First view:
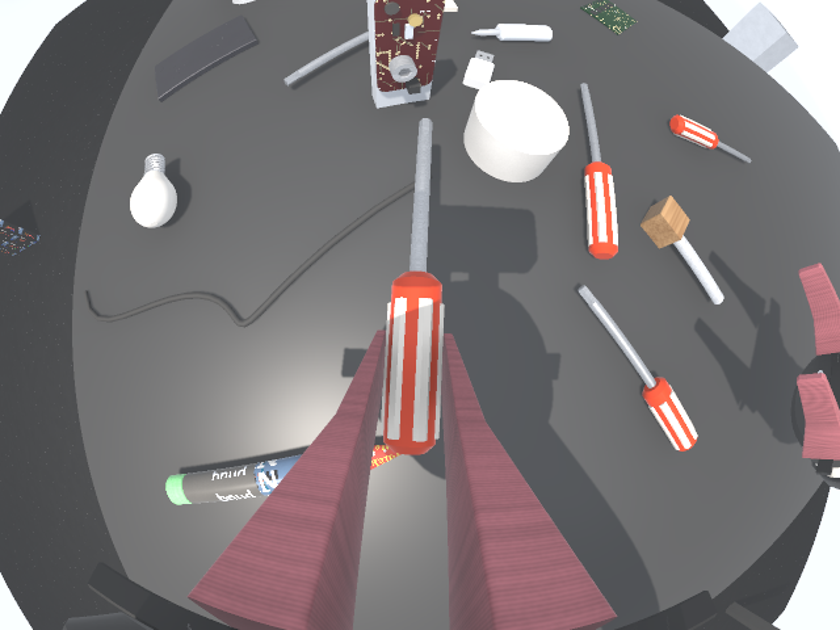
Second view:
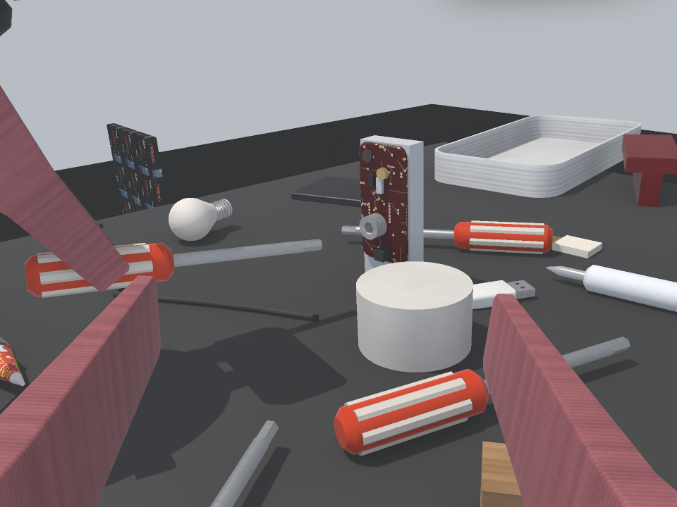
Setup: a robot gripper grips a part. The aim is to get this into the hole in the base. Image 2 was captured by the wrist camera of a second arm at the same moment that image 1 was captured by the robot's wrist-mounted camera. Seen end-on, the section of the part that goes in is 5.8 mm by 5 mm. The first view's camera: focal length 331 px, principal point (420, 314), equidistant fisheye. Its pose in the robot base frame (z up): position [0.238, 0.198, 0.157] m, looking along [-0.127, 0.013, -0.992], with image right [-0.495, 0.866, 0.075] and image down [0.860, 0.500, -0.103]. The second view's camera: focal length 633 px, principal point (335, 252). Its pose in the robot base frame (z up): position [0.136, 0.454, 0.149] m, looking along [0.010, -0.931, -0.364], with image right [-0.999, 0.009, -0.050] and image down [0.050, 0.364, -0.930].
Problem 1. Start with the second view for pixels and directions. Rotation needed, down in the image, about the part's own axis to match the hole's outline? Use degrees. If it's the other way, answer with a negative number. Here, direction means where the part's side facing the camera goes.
2
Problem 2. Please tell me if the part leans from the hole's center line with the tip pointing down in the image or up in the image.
Down
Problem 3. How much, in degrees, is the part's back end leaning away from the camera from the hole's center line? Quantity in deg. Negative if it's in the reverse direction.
15
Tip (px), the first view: (425, 121)
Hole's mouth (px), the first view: (404, 73)
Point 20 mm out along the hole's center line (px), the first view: (415, 99)
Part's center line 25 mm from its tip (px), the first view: (423, 163)
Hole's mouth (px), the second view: (368, 228)
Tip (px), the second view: (320, 244)
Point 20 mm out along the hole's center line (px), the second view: (342, 238)
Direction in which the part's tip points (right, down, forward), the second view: [0.89, -0.11, 0.45]
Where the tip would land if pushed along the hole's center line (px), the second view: (367, 224)
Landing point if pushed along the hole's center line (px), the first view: (404, 70)
